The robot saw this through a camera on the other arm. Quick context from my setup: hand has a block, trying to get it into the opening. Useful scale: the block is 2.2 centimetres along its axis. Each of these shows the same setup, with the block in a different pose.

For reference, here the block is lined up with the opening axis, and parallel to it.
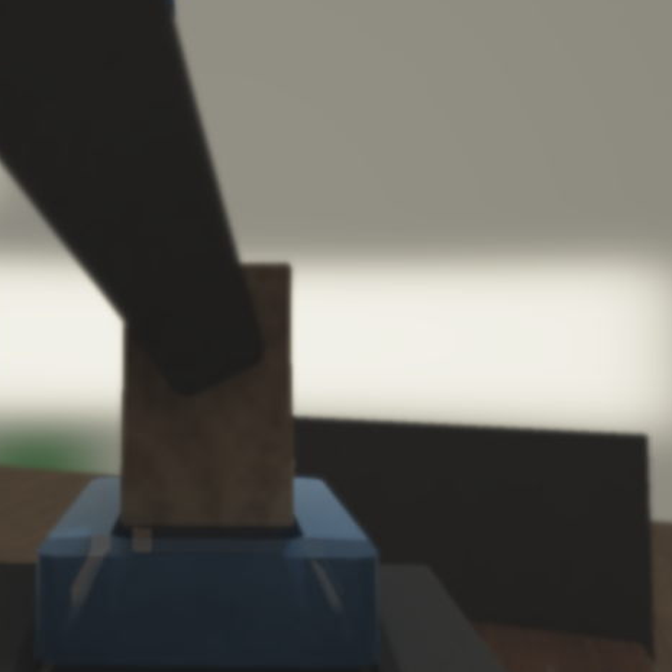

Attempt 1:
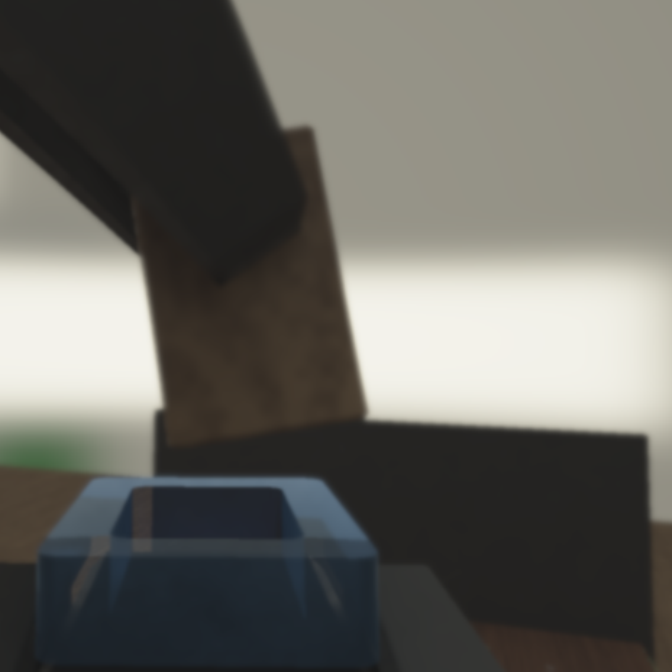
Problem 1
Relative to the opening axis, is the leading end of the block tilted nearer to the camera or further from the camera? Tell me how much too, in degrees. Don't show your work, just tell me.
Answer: 5° nearer
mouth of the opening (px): x=206, y=508

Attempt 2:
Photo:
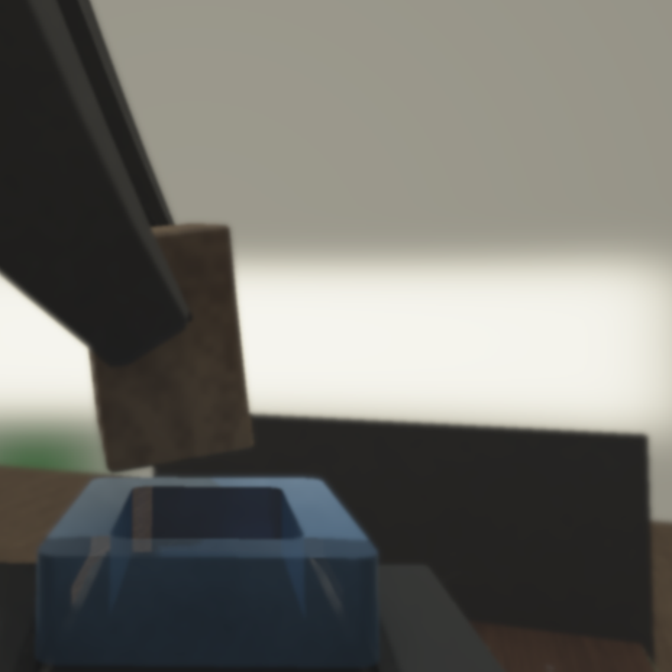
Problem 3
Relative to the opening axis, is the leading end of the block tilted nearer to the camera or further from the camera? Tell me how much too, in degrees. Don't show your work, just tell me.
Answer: 10° further
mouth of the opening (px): x=206, y=508

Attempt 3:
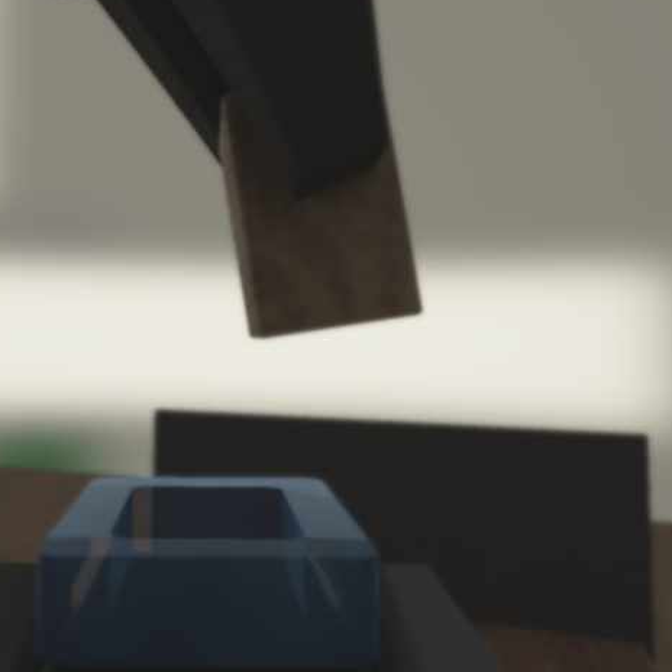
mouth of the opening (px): x=206, y=508
